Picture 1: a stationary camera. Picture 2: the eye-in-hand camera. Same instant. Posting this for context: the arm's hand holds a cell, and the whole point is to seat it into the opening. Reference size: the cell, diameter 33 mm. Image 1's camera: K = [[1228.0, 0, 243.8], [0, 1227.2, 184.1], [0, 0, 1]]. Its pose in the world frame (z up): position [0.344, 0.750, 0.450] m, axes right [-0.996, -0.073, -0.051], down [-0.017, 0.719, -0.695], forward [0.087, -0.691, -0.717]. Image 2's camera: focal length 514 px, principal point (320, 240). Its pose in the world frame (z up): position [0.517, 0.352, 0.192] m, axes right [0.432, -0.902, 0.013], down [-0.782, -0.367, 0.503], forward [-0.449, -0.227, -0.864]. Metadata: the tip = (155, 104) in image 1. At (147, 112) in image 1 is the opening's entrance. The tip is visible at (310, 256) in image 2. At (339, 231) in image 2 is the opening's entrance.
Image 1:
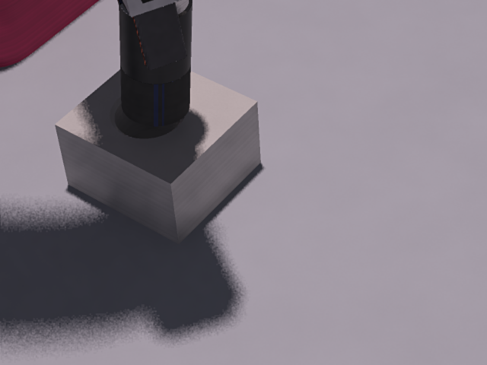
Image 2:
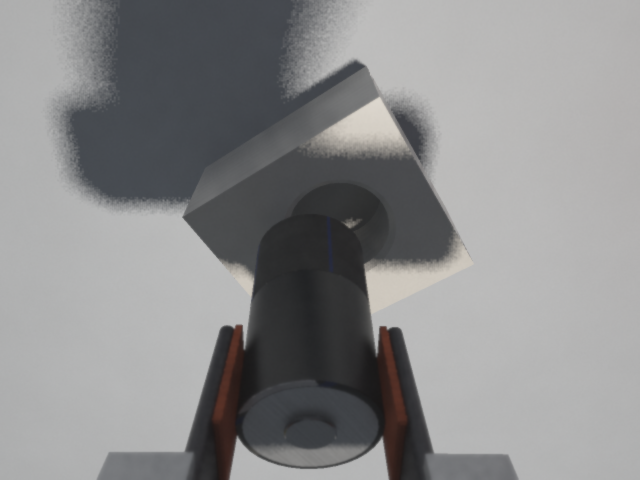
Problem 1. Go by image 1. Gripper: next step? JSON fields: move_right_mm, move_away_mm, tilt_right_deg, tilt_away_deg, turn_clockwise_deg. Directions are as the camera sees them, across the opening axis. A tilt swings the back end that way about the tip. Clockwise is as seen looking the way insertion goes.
{"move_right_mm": -4.3, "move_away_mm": 9.0, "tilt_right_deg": -6, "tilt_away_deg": -2, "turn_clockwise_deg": 0}
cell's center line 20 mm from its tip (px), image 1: (155, 72)
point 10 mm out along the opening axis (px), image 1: (145, 97)
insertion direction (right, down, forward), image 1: [0.05, 0.69, 0.72]
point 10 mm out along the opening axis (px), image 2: (340, 247)
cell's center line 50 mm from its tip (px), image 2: (310, 388)
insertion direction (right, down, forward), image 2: [-0.01, -0.50, 0.86]
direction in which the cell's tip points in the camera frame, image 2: [-0.02, -0.59, 0.80]
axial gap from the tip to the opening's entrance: 12 mm
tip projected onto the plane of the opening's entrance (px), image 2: (310, 237)
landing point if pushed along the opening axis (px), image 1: (158, 123)

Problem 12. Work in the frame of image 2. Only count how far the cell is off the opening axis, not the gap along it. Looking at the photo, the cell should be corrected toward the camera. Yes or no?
Yes

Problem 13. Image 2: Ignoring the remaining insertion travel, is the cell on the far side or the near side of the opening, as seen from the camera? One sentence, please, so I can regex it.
It is on the far side.
